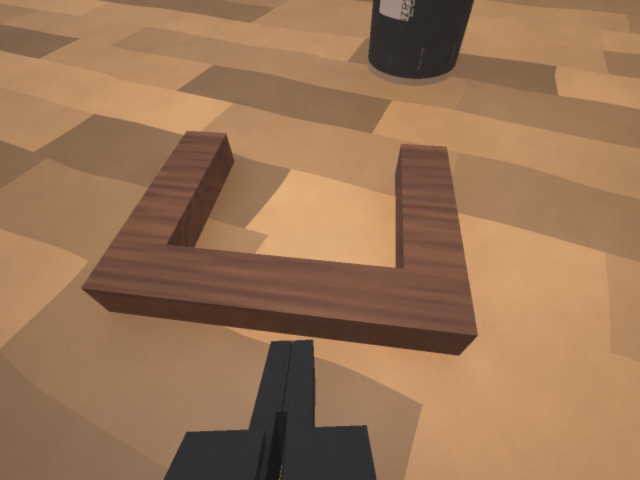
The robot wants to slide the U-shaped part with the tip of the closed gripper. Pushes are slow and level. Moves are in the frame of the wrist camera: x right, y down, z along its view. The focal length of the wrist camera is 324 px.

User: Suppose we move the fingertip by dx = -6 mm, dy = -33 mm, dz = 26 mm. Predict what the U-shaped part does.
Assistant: It slides along with almost no turn.

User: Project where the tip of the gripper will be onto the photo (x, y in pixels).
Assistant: (284, 254)
